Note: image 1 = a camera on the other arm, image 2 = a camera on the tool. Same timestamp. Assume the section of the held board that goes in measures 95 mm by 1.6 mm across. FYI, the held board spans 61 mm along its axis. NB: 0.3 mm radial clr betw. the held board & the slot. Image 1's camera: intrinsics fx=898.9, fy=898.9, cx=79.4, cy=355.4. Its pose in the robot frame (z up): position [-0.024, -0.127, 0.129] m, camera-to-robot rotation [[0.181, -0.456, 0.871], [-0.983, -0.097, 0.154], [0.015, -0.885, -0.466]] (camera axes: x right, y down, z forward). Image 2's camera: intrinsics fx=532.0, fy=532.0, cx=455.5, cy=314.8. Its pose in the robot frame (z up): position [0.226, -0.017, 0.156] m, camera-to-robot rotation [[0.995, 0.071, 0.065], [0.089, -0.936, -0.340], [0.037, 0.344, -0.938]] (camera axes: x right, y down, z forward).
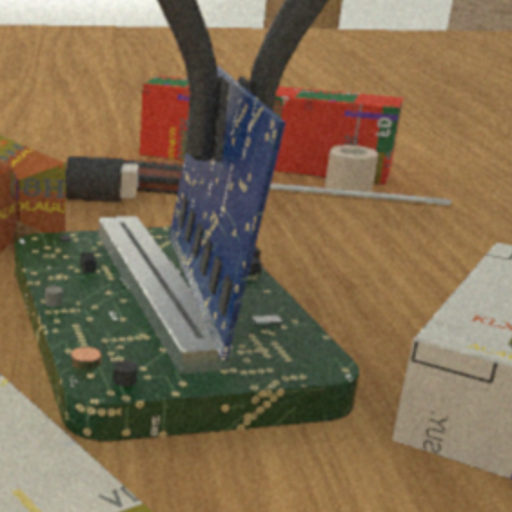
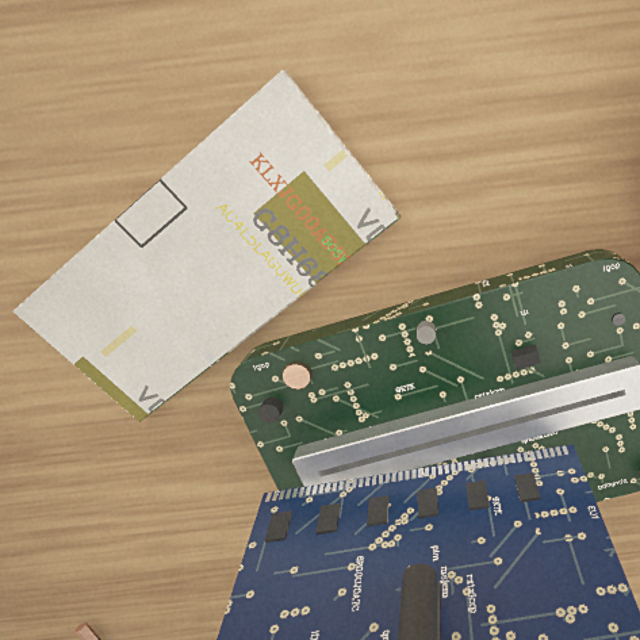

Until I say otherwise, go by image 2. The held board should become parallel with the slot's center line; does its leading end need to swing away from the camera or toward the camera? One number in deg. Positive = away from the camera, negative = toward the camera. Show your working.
If it were straight, the held board would be seen about 36° from end-on
It's seen about 44° from end-on
Its tail end leans 44 - 36 = 8° away from the camera, so its leading end points toward the camera
So: 8
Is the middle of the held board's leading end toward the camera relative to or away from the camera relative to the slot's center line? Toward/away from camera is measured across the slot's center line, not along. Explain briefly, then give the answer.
Image 2: leading end at (419, 470), slot at (469, 434)
Image 1: leading end at (193, 289), slot at (155, 272)
Let g be the gap along the axis, d the offset away from image 2's camera, and s the offset to the right in image 2
s ≈ -15.5 mm
In image 2 it looks 9.0 mm out along the axis: 0.54 g + 0.84 d + 0.07 s = 9.0
In image 1 it looks -4.7 mm out along the axis: 0.93 g + 0.01 d + 0.38 s = -4.7
Solving: g = 1.2 mm, d = 11.3 mm
So: Away
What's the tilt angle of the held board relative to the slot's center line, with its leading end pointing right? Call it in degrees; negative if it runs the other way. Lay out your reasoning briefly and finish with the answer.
Leading end at (419, 470)
30 mm back along its center line: (420, 554)
If it were straight, that would be at (415, 543)
The difference has a component of 4.4 px right
At about 3.96 px/mm, that's 4.4 / 3.96 = 1.1 mm
Its tail end leans asin(1.1 / 30) = 2° that way, so its leading end points left
So: -2
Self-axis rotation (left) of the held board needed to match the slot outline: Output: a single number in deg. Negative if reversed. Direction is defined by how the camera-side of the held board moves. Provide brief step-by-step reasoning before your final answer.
Across its leading end, its midline runs from (272, 493) to (565, 447)
Matched to the slot, that would run from (279, 507) to (563, 431)
So it's rolled about 8° right
So: 8
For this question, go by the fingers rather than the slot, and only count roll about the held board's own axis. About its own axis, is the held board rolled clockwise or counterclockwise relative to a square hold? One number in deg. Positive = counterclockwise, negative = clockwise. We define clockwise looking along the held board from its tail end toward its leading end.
0
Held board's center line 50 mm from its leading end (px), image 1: (229, 124)
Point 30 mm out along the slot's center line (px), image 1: (161, 180)
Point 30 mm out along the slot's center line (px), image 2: (476, 501)
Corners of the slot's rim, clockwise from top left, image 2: (323, 469), (618, 390), (619, 397), (326, 475)
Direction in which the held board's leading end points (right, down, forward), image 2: [-0.08, -0.46, 0.88]
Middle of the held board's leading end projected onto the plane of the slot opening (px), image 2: (419, 467)
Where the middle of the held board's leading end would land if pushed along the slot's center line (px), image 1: (193, 293)
